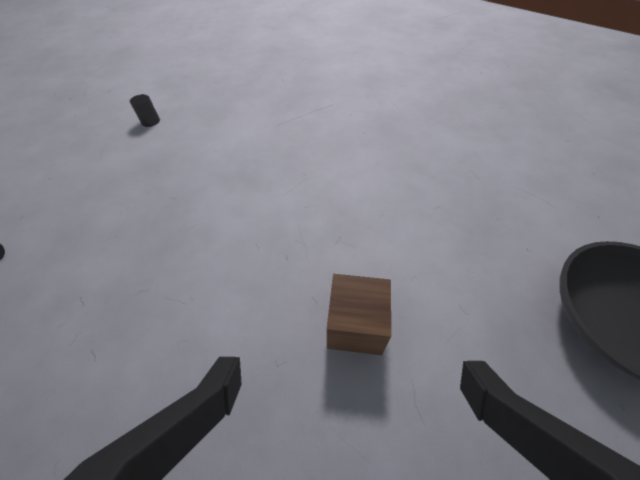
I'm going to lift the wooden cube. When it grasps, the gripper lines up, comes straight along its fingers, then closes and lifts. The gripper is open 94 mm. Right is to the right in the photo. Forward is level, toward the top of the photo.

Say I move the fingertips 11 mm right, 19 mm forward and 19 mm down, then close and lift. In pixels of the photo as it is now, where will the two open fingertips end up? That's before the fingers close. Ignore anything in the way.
[275, 341] and [459, 344]

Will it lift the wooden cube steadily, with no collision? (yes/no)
no
